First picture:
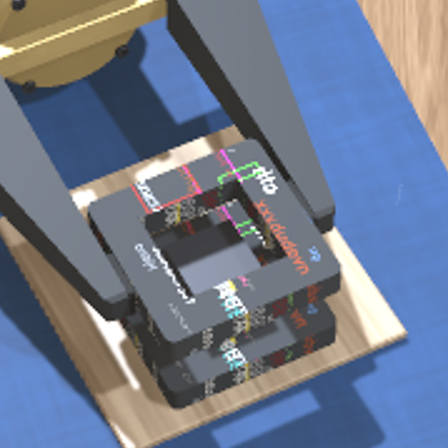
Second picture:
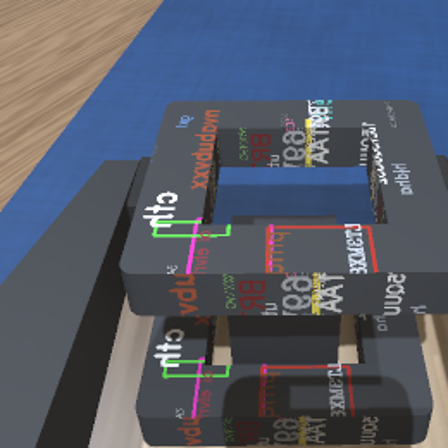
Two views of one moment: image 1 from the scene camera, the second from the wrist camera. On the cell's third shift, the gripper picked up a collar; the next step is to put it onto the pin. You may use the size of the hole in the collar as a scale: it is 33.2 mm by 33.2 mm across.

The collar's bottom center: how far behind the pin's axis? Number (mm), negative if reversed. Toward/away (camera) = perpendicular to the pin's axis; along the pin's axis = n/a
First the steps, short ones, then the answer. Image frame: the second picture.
The second picture: bottom at (293, 212), pin at (284, 249)
The first picture: bottom at (213, 257), pin at (213, 258)
Let g be the gap along the axis, d the offset away from the second picture's camera, and s the offset to the right in the second picture
s ≈ 2.1 mm
In the second picture it looks 7.8 mm out along the axis: 0.75 g + 0.66 d - 0.01 s = 7.8
In the first picture it looks 0.4 mm out along the axis: 0.6 g - 0.72 d - 0.35 s = 0.4
Solving: g = 6.8 mm, d = 4.1 mm
Final answer: 4.1
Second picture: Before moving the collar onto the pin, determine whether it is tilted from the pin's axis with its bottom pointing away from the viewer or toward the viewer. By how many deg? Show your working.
Bottom at (293, 212)
10 mm back along its center line: (293, 172)
If it were straight, that would be at (293, 172)
The difference has a component of 0.0 px away from the viewer
At about 2.89 px/mm, that's 0.0 / 2.89 = 0.0 mm
Its top leans asin(0.0 / 10) = 0° that way
Final answer: 0°
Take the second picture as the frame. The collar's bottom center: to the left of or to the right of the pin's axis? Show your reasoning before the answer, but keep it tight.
Bottom at (293, 212), pin at (284, 249)
Gap along the axis ≈ 6.8 mm
Pushed straight on, it lands at (293, 237)
Its miss has a component of 9.9 px to the right
Scale that way ≈ 4.71 px/mm
Offset = 9.9 / 4.71 = 2.1 mm
Final answer: Right
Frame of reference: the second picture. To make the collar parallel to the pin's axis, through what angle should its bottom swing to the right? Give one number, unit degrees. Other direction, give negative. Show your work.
Bottom at (293, 212)
10 mm back along its center line: (293, 172)
If it were straight, that would be at (293, 172)
The difference has a component of 0.1 px to the right
At about 5.05 px/mm, that's 0.1 / 5.05 = 0.0 mm
Its top leans asin(0.0 / 10) = 0° that way
Final answer: 0
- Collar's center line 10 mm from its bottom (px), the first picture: (213, 237)
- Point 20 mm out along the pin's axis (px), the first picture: (213, 219)
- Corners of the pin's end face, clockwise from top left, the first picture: (163, 246), (230, 218), (264, 271), (197, 300)
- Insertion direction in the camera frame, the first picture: [0.02, 0.53, 0.85]
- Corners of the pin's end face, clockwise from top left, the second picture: (232, 215), (335, 214), (343, 288), (224, 289)
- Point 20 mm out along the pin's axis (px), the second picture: (282, 170)
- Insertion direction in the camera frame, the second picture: [0.00, 0.77, 0.63]
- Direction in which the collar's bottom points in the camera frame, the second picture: [0.00, 0.77, 0.63]
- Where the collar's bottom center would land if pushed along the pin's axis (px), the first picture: (213, 270)
